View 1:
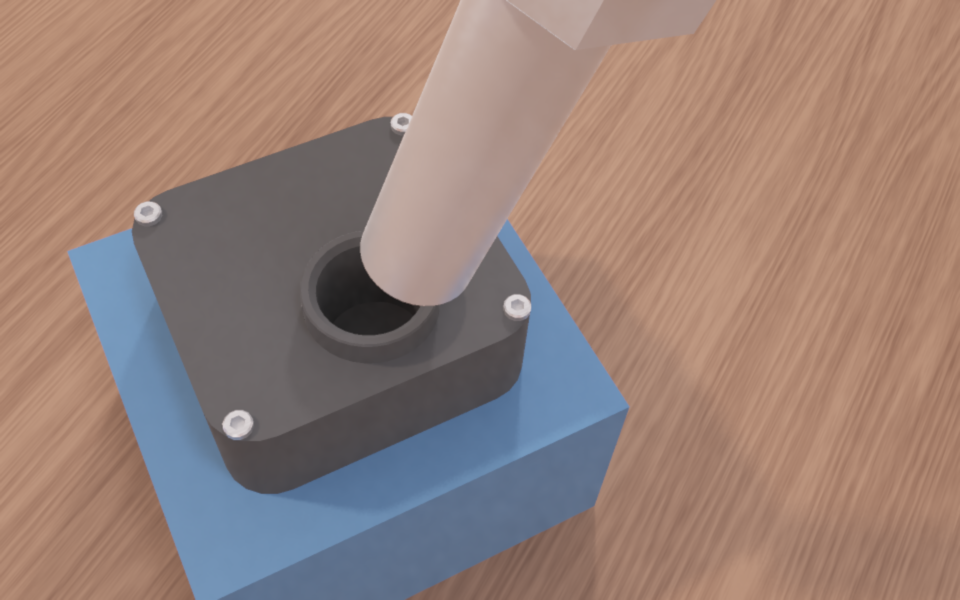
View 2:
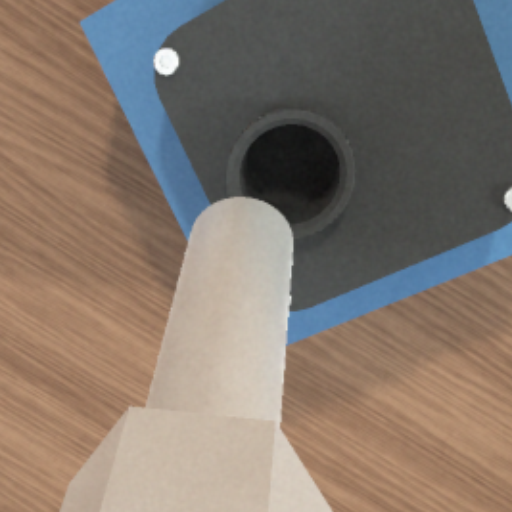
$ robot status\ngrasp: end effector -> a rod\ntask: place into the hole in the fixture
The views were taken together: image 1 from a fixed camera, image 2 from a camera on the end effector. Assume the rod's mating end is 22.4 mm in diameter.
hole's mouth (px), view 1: (369, 285)
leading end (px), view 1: (417, 256)
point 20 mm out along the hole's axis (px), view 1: (364, 230)
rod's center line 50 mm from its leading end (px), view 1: (507, 77)
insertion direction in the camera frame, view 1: [-0.04, 0.54, 0.84]
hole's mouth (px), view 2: (288, 176)
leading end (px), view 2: (241, 243)
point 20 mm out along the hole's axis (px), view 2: (285, 191)
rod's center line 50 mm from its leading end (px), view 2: (216, 390)
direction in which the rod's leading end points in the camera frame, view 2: [0.19, -0.63, 0.75]
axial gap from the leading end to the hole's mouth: 23.9 mm
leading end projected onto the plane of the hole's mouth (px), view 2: (249, 221)
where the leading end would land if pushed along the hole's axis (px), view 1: (418, 320)
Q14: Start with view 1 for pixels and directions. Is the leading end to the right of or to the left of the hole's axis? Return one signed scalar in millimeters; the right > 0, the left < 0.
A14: 9.9
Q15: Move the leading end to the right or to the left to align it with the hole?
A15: left
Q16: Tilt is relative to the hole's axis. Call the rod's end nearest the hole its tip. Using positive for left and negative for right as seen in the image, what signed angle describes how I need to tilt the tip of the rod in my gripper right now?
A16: -17°
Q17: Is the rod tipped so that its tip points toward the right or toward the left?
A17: Its tip points toward the left.
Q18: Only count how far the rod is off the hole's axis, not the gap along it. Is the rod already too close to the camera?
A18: Yes
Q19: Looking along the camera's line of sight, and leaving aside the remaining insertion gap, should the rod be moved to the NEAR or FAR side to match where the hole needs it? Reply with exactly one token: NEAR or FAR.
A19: FAR
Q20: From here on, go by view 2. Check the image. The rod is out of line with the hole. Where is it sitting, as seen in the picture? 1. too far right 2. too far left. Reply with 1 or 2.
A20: 2
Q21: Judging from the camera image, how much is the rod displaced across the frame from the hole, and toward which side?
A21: 8.6 mm toward the left
